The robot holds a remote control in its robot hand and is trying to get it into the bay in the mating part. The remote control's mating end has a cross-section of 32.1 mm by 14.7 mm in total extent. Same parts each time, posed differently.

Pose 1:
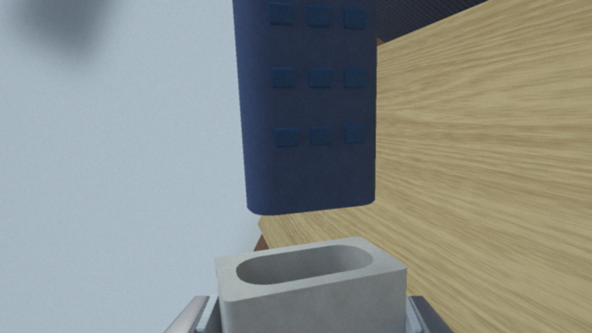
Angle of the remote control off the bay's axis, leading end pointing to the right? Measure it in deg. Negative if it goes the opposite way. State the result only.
-1
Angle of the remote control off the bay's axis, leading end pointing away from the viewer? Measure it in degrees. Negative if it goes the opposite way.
0
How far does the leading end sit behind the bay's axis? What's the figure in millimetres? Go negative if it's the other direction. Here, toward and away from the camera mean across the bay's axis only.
-3.5
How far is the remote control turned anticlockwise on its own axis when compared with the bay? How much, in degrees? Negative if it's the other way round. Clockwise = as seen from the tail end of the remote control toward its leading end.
1
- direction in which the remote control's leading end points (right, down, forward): [0.03, 0.97, 0.23]

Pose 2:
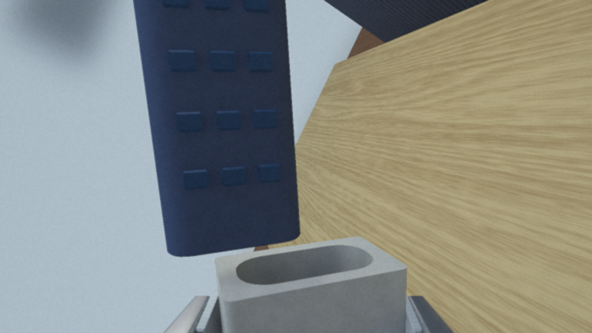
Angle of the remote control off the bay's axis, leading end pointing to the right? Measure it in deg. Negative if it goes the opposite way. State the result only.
1
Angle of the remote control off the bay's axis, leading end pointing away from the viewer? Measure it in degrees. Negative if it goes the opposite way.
-3
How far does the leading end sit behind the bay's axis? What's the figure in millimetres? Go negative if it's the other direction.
-3.8
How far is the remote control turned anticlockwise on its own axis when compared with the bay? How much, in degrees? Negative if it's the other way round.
1
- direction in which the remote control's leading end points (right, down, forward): [0.06, 0.98, 0.19]

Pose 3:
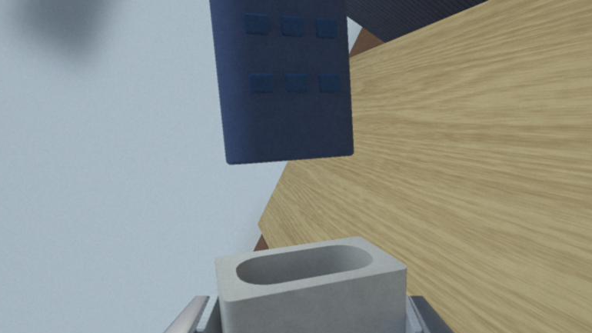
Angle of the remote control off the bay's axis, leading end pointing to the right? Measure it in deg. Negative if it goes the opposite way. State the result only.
2
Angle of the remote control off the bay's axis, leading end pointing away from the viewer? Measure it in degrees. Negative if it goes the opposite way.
-5
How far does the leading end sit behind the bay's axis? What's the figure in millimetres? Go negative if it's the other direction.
-0.6
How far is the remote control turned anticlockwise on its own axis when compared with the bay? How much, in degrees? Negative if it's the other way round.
3
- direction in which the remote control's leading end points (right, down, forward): [0.07, 0.99, 0.15]

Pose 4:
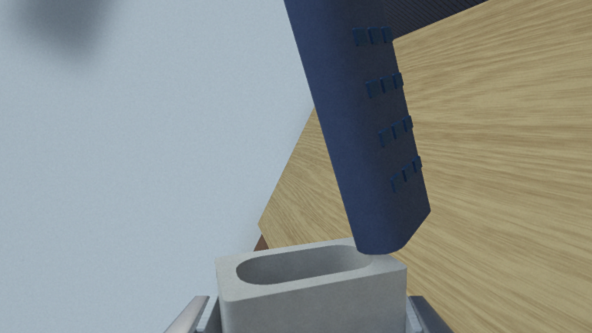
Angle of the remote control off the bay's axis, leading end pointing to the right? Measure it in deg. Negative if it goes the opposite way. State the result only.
15
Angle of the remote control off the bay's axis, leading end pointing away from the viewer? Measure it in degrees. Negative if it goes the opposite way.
4
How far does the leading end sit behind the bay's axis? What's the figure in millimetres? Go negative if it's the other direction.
15.0
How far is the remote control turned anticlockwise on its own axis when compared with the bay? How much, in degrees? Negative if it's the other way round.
36
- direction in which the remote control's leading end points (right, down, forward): [0.30, 0.92, 0.26]

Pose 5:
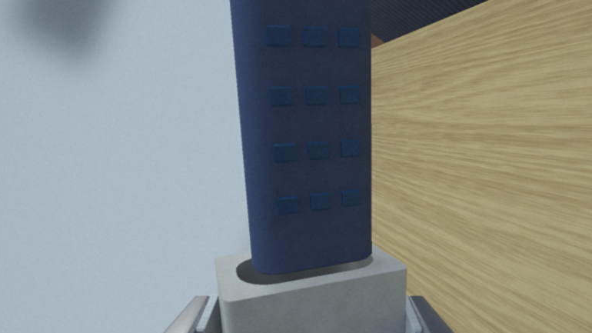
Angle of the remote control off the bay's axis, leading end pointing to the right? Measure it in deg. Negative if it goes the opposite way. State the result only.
0
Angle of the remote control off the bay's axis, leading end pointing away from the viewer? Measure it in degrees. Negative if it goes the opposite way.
0
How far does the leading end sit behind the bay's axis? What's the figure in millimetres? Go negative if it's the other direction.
-0.8
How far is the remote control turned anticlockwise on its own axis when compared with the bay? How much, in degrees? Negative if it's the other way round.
0
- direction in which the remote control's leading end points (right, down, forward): [0.04, 0.97, 0.23]

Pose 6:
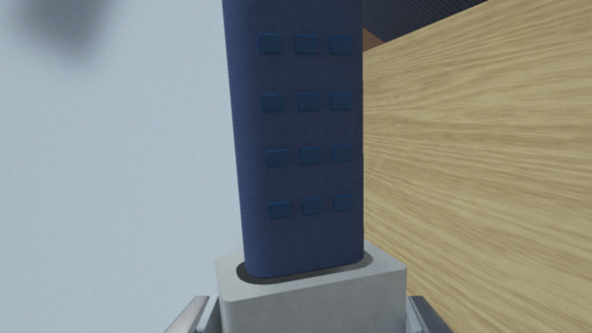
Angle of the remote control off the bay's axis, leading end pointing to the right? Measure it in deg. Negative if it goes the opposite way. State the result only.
0
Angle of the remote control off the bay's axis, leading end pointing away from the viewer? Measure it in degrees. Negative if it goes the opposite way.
0
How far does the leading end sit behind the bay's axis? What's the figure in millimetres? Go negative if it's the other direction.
0.0
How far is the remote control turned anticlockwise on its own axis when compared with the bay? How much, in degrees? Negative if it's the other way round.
0
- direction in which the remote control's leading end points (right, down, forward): [0.04, 0.97, 0.23]

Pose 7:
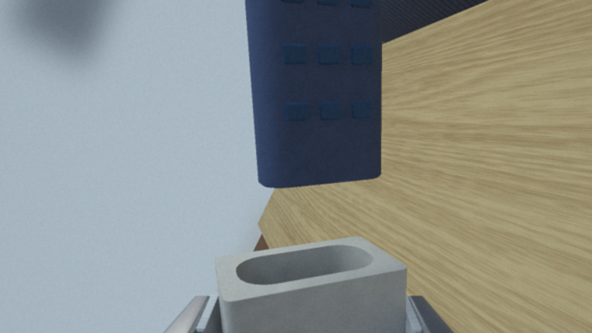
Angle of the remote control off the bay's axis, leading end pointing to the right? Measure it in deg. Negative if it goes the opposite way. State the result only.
0
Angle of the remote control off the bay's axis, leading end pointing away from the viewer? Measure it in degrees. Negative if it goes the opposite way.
0
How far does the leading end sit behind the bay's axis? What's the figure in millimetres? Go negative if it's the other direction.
1.4
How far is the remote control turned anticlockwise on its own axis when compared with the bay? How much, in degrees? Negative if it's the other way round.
1
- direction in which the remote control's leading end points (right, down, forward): [0.04, 0.97, 0.23]

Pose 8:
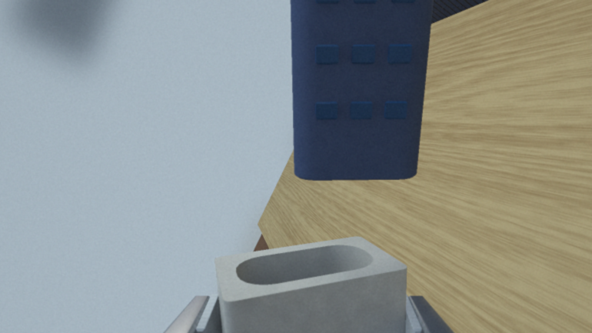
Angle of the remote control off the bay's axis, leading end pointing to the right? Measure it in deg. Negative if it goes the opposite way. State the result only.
-2
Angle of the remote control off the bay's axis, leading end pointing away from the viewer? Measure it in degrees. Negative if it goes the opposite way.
6
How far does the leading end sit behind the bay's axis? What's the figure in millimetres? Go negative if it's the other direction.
5.5
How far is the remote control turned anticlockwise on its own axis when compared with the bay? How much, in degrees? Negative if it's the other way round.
-18
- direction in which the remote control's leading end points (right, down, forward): [0.01, 0.94, 0.34]
